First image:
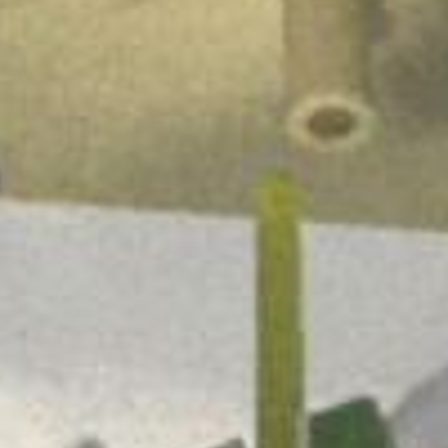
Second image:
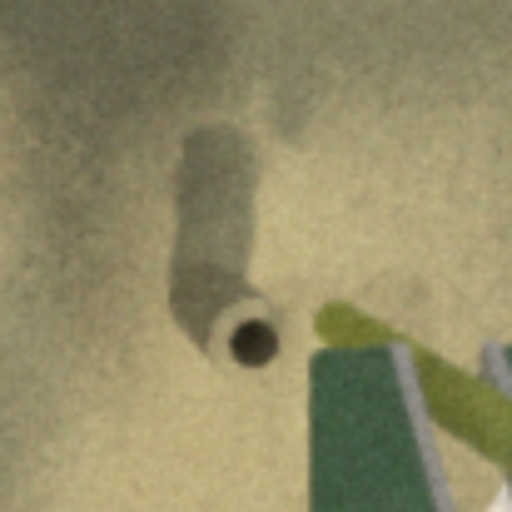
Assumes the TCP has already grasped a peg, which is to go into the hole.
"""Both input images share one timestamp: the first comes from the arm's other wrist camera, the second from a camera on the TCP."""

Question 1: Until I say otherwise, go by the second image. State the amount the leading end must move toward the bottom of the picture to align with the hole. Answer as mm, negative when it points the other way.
3

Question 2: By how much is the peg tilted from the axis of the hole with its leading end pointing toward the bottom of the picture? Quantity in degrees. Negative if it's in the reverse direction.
0

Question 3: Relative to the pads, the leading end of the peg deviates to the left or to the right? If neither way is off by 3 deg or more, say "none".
Left

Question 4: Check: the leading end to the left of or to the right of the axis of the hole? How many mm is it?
8 mm right

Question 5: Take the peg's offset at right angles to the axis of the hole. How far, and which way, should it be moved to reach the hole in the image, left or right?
8 mm left
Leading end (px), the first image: (277, 175)
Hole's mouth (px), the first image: (331, 123)
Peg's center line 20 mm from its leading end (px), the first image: (279, 318)
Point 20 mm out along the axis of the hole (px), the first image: (341, 265)
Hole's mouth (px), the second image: (254, 343)
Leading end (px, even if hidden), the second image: (331, 320)
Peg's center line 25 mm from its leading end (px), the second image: (399, 364)
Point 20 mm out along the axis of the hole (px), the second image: (292, 378)
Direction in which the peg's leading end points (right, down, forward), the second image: [-0.13, -0.20, 0.97]
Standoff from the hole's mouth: 3 mm
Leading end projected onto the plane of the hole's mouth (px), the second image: (326, 316)
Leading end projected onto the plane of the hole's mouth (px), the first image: (276, 157)

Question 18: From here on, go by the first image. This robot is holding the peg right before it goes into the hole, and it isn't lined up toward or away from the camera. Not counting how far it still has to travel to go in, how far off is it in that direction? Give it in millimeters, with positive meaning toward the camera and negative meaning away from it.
-5 mm

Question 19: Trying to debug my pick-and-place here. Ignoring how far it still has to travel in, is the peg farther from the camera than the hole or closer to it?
Farther

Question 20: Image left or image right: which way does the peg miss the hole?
Image left

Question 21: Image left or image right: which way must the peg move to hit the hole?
Image right
